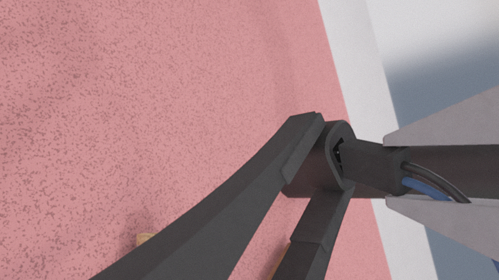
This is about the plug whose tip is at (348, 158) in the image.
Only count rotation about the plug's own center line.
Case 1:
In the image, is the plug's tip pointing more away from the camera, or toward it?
away
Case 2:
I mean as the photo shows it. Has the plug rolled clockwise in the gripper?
no
